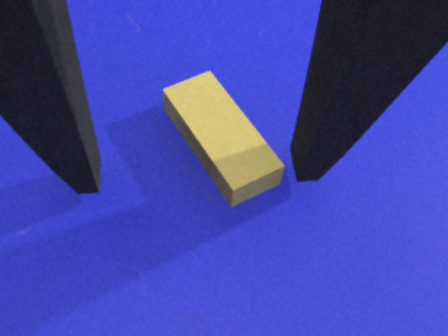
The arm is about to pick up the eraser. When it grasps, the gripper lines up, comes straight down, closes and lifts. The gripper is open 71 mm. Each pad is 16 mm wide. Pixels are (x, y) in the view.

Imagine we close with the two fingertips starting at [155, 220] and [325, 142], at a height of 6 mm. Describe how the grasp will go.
It's held firmly, and lifts cleanly.
